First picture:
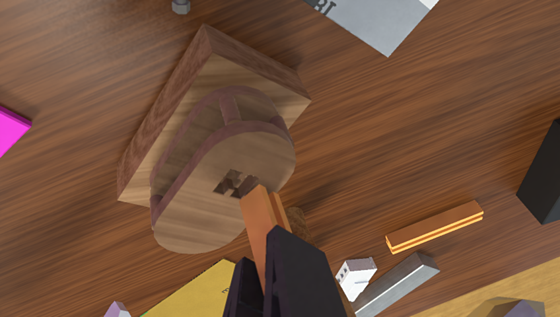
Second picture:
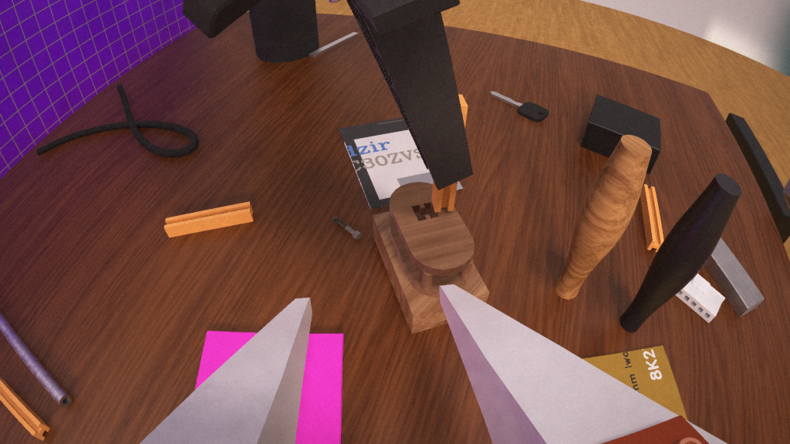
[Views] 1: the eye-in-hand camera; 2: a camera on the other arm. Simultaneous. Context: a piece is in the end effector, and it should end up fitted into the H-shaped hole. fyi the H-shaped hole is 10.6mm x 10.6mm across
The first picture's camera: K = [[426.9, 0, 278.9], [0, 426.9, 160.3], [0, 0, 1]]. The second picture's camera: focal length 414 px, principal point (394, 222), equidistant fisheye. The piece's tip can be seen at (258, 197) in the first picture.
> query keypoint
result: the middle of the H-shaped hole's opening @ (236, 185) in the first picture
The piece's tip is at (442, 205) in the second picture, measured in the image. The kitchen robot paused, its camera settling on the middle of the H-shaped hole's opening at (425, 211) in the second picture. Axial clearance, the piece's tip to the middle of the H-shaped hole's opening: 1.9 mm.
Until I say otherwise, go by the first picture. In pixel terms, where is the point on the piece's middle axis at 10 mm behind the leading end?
(266, 221)
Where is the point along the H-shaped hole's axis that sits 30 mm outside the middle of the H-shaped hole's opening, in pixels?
(258, 267)
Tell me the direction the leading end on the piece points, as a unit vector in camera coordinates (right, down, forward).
[-0.27, -0.69, 0.68]
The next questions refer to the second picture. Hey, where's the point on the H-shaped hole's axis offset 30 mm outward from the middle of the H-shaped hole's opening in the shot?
(428, 163)
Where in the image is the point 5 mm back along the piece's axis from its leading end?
(443, 198)
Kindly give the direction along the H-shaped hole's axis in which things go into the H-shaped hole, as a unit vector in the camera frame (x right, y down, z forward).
[-0.01, 0.69, 0.73]
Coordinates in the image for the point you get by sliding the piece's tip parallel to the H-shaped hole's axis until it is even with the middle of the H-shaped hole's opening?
(441, 208)
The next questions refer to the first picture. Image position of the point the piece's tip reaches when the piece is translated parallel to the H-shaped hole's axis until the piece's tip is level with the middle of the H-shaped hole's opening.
(257, 192)
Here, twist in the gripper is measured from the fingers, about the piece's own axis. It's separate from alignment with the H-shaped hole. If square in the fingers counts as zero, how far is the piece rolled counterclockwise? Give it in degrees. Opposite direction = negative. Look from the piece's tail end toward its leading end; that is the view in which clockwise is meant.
-9
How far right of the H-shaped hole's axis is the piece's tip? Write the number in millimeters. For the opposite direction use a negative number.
+5.8
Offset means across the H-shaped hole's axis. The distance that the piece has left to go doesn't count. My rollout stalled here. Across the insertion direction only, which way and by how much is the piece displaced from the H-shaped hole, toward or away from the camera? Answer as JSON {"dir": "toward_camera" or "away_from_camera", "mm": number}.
{"dir": "away_from_camera", "mm": 6.7}
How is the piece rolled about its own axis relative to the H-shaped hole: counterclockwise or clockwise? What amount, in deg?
11° clockwise
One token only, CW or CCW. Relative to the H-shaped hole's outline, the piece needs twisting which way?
CCW
